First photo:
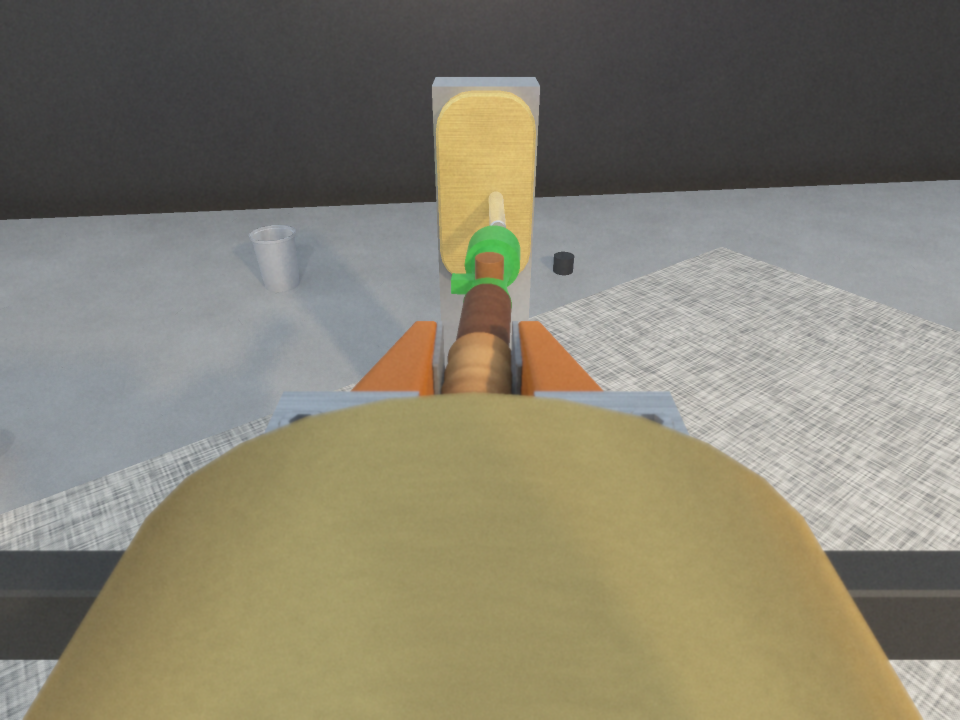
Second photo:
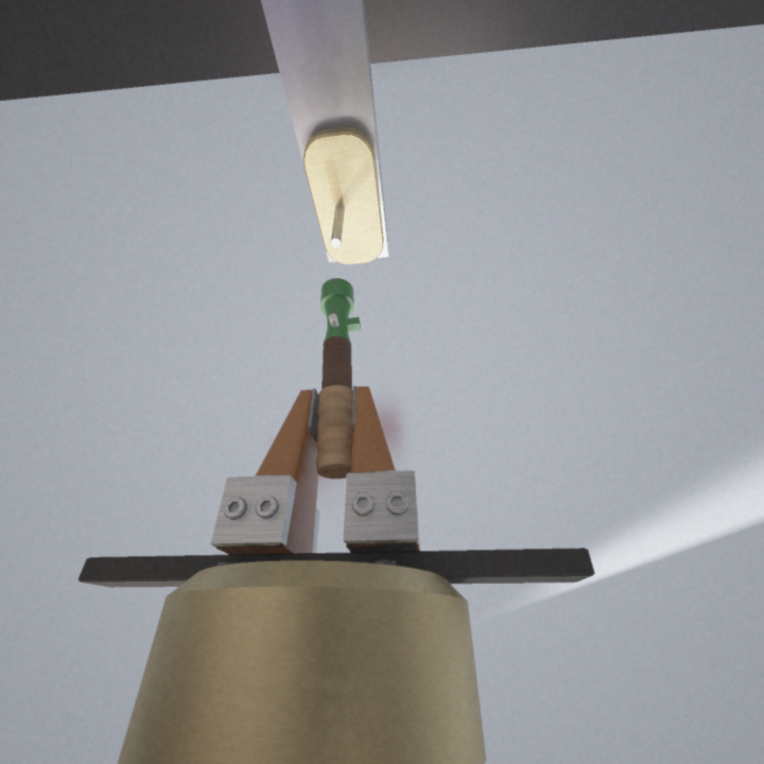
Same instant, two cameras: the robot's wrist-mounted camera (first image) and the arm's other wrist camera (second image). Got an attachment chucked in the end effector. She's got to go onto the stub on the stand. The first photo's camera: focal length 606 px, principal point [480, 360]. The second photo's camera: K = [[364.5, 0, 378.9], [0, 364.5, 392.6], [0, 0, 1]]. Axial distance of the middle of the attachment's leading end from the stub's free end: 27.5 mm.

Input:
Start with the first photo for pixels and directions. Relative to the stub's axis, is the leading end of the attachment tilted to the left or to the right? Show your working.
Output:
Leading end at [494, 250]
50 mm back along its center line: [481, 351]
If it were straight, that would be at [499, 350]
The difference has a component of 17.4 px to the left
At about 5.22 px/mm, that's 17.4 / 5.22 = 3.3 mm
Its rear end leans asin(3.3 / 50) = 4° that way, so its leading end points to the right
=> Right

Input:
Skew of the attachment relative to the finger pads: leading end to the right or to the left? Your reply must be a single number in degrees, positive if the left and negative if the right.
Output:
-4

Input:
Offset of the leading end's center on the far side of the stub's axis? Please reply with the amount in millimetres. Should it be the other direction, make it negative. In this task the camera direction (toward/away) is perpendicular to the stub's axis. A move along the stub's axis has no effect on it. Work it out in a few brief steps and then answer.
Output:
The first photo: leading end at [494, 250], stub at [497, 228]
The second photo: leading end at [337, 291], stub at [335, 243]
Let g be the gap along the axis, d the offset away from the first photo's camera, and s the offset to the right in the first photo
s ≈ -1.4 mm
In the first photo it looks 5.4 mm out along the axis: 0.35 g + 0.94 d + 0.01 s = 5.4
In the second photo it looks 18.3 mm out along the axis: 0.56 g - 0.77 d + 0.31 s = 18.3
Solving: g = 27.4 mm, d = -4.4 mm
=> -4.4
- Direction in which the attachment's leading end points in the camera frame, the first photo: [0.07, -0.54, 0.84]
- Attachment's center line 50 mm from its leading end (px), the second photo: [337, 387]
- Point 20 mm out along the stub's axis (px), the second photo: [332, 271]
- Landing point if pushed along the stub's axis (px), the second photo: [341, 251]
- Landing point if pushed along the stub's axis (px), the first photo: [492, 214]

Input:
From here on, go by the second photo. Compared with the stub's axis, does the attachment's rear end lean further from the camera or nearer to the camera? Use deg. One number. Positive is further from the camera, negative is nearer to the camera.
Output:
-1
